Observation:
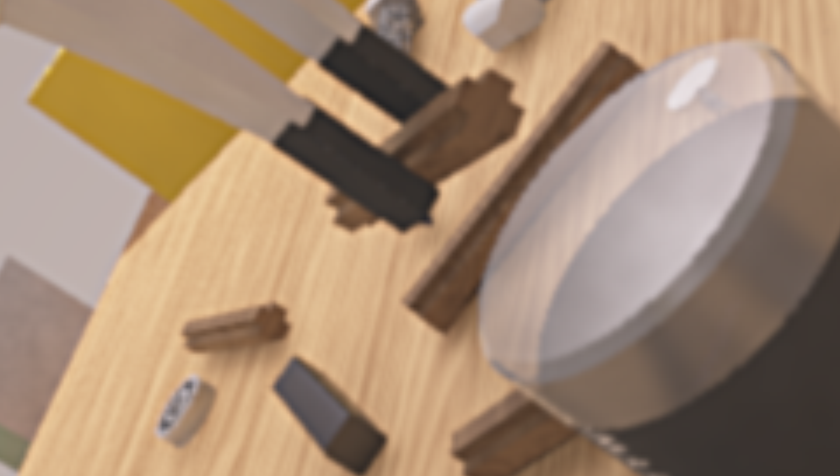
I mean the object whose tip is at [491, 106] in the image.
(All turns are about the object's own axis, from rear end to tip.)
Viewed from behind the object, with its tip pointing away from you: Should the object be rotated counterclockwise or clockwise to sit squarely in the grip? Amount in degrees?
Counterclockwise, 7.0°
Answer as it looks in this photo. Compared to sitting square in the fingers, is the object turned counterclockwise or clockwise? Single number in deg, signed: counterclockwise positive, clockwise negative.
7.0
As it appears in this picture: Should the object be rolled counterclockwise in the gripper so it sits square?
No
